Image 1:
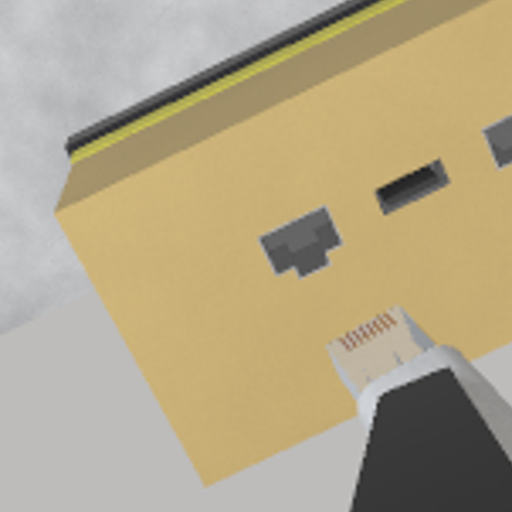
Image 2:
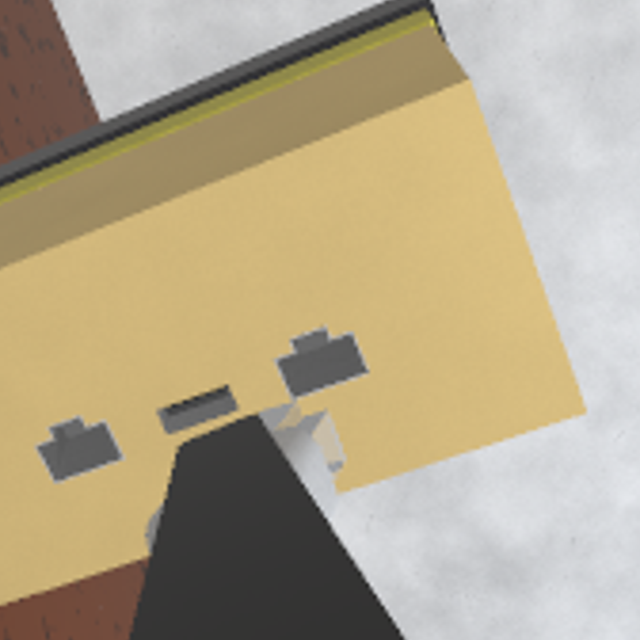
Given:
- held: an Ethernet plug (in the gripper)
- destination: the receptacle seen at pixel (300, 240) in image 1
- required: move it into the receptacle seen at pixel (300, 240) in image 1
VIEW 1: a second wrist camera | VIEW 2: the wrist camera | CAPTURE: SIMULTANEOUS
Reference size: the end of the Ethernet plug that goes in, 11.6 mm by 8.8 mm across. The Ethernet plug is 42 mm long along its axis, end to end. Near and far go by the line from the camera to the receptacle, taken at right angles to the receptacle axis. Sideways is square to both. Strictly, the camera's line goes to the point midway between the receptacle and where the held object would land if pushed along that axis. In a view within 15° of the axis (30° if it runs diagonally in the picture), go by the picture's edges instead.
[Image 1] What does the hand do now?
Swing the Ethernet plug's tail end 8 degrees left and 14 degrees closer to the camera, pivoting on its tip. Move the Ethernet plug 3.0 mm left and 6.9 mm closer to the camera. Then slide it straight in.
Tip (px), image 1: [369, 341]
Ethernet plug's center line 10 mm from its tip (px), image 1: [398, 377]
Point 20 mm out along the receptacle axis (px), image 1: [315, 275]
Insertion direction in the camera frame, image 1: [-0.11, -0.31, 0.94]
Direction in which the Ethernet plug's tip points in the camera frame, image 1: [-0.34, -0.44, 0.83]
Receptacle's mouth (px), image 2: [321, 366]
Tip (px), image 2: [293, 445]
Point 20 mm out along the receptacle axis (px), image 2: [328, 427]
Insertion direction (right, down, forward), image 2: [0.11, -0.40, 0.91]
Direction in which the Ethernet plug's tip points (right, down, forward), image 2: [0.34, -0.23, 0.91]
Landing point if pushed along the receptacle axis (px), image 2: [286, 333]
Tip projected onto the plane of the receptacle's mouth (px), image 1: [333, 269]

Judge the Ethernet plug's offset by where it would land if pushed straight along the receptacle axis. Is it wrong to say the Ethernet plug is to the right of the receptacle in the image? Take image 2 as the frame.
Yes

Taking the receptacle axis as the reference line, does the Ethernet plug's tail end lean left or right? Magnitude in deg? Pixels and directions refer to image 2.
Hard to tell from this view: probably between 36 degrees left and 8 degrees left. A closer look or another angle would help.
